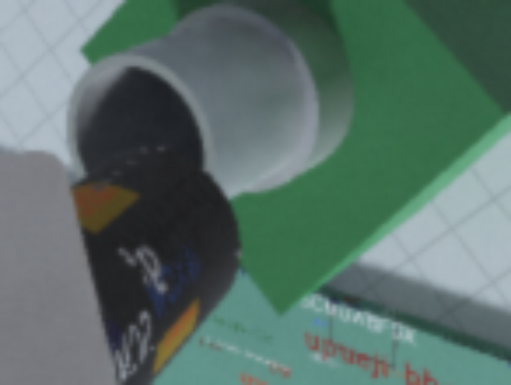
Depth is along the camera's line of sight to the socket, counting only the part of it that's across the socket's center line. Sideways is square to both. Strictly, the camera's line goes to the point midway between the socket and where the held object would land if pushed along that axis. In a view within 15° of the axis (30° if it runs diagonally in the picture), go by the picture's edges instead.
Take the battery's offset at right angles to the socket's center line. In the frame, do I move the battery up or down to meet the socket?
up
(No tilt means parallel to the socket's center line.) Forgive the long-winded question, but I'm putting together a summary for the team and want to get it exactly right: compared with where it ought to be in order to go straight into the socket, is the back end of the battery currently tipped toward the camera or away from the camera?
Toward
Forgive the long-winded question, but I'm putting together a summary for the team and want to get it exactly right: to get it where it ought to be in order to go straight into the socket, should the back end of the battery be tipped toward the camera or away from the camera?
Away
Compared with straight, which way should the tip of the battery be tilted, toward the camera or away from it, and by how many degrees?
Toward the camera, 10°
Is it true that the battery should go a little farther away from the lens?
Yes
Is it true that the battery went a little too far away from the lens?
No
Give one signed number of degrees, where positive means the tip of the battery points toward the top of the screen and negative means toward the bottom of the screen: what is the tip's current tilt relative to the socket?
5
